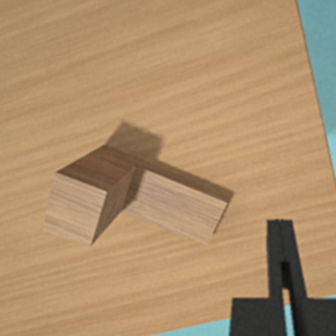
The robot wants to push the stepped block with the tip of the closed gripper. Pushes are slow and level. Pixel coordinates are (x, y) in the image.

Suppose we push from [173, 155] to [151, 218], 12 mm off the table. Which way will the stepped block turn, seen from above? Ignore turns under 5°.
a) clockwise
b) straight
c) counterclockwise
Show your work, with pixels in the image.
In the image, it goes mostly down.
The center of mass is at [128, 196]. Projected to the push's height, it's at [133, 190].
The push's line passes right of the center of mass.
Pushing down, right of the center of mass, turns it clockwise.
Answer: a
